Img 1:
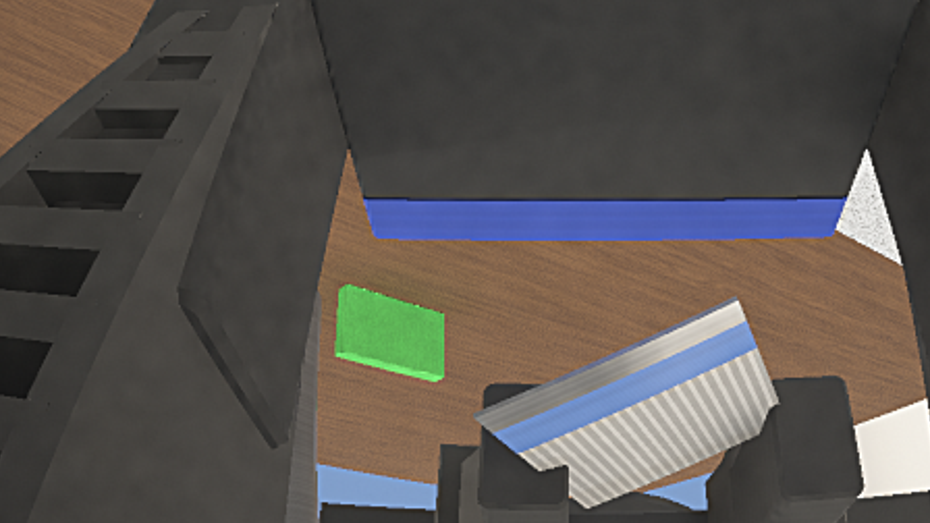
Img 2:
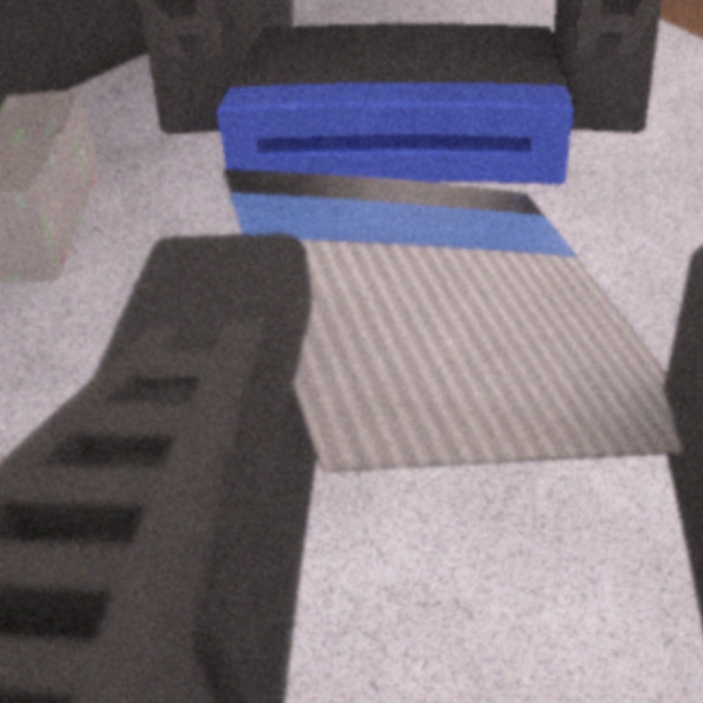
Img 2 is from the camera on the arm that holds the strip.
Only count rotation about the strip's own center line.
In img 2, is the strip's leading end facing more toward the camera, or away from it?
away
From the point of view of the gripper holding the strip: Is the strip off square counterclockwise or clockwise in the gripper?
clockwise
